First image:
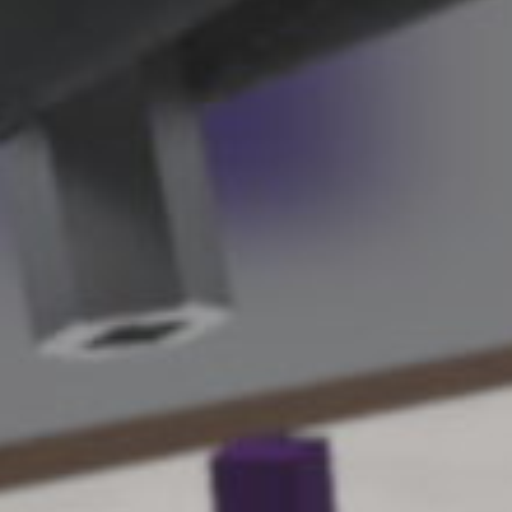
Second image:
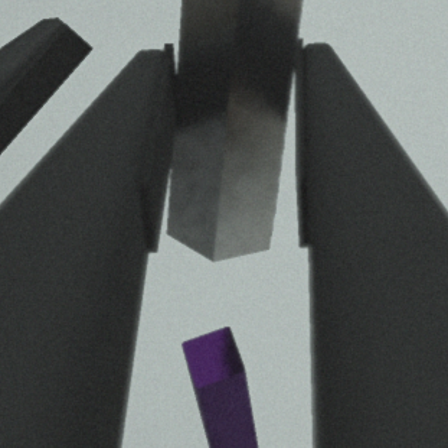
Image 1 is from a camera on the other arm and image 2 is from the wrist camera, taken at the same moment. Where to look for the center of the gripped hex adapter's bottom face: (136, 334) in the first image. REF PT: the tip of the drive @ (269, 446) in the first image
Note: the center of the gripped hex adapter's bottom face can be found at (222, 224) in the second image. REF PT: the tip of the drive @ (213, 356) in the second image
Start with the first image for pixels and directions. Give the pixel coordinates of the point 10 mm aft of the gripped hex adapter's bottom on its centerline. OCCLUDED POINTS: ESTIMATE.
(110, 203)
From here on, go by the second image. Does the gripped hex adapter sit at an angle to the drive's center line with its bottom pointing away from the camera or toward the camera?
toward
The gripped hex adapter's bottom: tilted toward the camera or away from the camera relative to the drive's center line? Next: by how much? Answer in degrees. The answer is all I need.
17.3 degrees toward
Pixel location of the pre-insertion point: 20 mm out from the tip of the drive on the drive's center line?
(196, 279)
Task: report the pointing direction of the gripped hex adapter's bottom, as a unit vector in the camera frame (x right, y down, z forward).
[-0.10, 0.83, 0.55]
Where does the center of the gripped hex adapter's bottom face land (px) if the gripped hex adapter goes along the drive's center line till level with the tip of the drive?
(226, 249)
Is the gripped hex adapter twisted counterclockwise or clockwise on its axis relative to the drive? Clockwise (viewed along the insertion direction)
clockwise
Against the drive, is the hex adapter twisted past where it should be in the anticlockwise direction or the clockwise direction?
clockwise
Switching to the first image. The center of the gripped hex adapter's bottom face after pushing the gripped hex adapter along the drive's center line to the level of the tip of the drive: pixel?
(145, 421)
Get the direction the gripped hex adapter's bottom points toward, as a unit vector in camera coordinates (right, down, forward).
[0.20, 0.96, -0.19]
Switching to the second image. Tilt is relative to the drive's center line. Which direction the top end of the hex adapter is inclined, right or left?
It is inclined to the right.
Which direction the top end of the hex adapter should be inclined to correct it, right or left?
It should be inclined to the left.
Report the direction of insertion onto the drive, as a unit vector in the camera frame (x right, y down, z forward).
[0.05, 0.60, 0.80]
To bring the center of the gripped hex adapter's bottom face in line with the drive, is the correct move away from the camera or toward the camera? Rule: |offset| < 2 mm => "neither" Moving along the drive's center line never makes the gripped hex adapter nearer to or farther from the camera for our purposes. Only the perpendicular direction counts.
toward
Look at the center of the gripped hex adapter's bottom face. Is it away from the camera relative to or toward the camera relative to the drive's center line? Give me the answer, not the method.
away
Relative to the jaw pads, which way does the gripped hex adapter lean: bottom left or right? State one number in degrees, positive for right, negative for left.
-8.6
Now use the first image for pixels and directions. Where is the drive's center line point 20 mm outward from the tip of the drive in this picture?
(240, 144)
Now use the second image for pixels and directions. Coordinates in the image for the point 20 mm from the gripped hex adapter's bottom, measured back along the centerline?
(235, 92)
